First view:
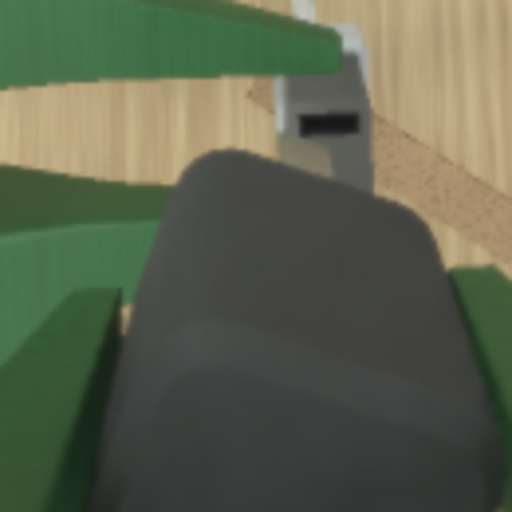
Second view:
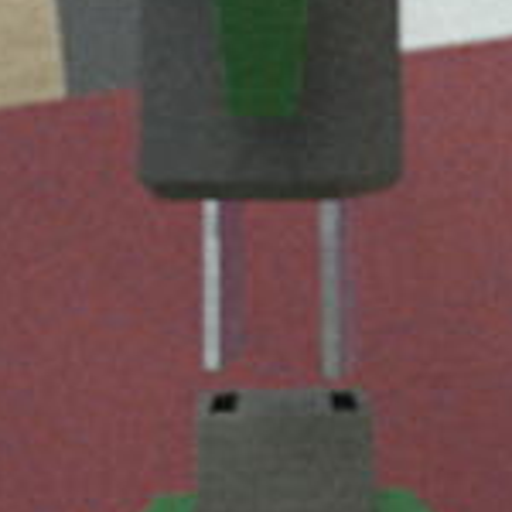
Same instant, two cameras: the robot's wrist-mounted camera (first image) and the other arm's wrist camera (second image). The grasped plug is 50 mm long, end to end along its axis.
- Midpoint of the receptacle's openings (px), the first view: [331, 176]
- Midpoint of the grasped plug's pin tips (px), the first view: [282, 195]
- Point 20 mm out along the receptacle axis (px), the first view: [343, 262]
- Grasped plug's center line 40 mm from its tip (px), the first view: [290, 432]
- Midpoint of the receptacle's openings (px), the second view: [283, 401]
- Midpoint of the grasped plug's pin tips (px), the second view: [281, 369]
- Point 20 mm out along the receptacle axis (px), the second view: [282, 211]
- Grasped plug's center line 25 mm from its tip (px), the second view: [279, 120]
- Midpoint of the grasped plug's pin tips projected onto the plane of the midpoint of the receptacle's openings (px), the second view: [282, 418]
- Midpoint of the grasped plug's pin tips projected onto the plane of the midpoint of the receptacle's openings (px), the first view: [282, 177]
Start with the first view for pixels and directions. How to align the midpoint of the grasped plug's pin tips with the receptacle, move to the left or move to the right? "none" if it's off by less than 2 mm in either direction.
Right
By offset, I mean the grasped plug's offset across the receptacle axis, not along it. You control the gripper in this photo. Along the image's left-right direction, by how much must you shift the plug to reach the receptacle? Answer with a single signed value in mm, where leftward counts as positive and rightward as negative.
-6.0 mm
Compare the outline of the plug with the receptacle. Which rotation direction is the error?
Clockwise
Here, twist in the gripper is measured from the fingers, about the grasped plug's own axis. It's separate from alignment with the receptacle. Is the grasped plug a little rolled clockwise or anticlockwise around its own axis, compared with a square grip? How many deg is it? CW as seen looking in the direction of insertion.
Clockwise, 22°
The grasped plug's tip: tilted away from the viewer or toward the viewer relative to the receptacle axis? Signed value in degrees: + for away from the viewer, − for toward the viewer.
0
